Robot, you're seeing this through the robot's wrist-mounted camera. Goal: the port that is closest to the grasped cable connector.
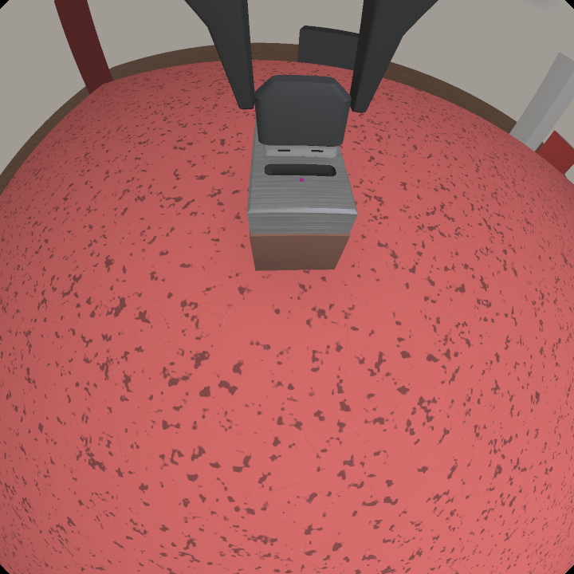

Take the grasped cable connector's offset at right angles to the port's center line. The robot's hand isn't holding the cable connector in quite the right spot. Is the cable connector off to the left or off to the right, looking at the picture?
It's off to the left.
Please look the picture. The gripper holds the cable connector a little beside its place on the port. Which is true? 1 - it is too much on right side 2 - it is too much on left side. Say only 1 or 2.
2
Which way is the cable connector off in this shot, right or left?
It's off to the left.
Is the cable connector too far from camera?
Yes
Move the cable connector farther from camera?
No
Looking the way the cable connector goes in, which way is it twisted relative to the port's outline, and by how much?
Clockwise, 2°
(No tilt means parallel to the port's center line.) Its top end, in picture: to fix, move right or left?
right
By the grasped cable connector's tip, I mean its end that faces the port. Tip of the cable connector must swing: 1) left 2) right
1
